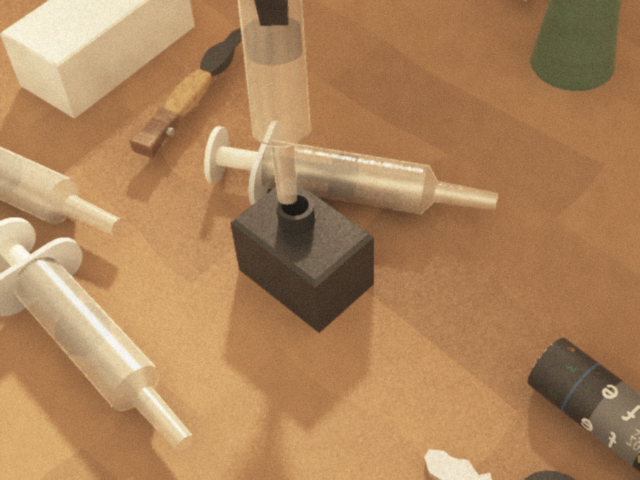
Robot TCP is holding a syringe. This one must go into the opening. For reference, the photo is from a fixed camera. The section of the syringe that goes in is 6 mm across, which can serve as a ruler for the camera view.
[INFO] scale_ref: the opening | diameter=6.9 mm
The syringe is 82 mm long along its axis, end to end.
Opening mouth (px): (295, 205)
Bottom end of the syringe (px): (287, 198)
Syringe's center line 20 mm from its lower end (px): (281, 129)
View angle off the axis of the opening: 41°
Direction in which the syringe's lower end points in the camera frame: [0.05, 0.79, 0.61]
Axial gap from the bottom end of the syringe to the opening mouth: 0.7 mm
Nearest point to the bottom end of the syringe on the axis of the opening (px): (294, 203)
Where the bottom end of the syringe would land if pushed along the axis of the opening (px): (287, 200)
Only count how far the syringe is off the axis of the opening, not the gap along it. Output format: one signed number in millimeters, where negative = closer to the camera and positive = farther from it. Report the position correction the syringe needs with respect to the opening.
-1.8
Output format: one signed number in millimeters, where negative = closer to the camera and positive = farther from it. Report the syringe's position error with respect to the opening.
1.8
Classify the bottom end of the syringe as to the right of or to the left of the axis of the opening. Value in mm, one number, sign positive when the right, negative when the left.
-1.7
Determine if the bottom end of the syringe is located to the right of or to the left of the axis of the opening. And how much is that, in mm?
1.7 mm left
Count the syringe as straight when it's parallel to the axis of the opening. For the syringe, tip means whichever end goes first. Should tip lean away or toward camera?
away
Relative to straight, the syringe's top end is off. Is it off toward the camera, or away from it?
away
